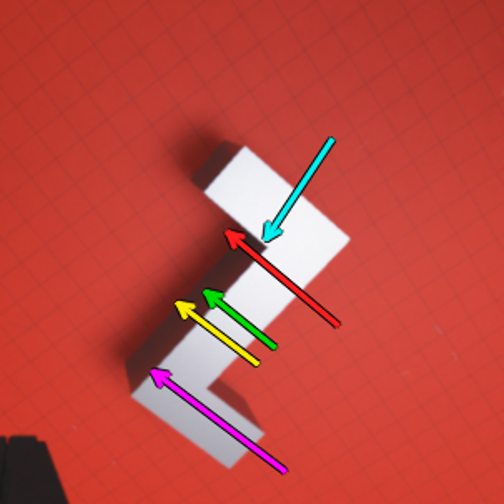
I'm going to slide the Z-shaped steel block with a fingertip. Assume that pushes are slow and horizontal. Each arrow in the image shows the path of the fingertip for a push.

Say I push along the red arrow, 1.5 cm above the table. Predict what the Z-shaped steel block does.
It slides, and turns counterclockwise by about 35° (seen from above).
